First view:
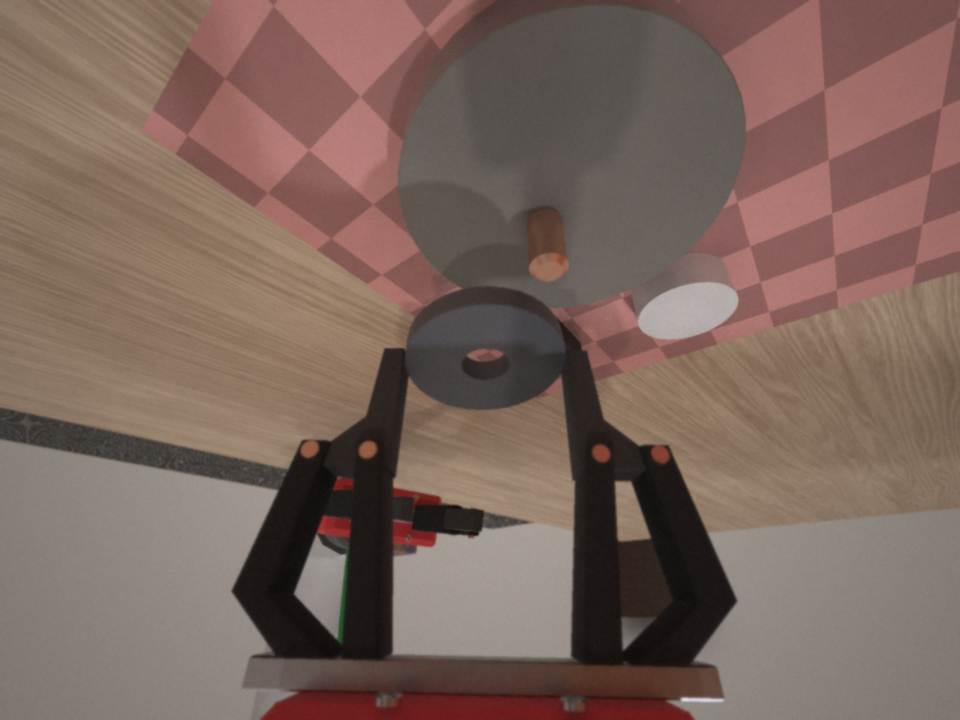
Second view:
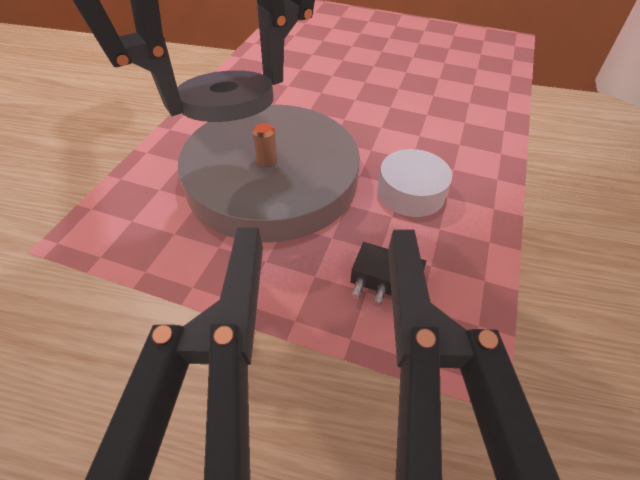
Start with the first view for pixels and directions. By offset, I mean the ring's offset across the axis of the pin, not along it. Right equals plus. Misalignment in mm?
-23 mm

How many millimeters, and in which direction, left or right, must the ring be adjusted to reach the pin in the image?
23 mm, right

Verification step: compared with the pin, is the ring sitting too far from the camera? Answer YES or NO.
YES

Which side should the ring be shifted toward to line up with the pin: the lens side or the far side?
the lens side

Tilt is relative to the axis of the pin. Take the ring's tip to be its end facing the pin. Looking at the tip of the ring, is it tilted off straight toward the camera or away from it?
Away

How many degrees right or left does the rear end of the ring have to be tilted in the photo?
4° left.

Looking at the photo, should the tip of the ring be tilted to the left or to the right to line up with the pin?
To the right.
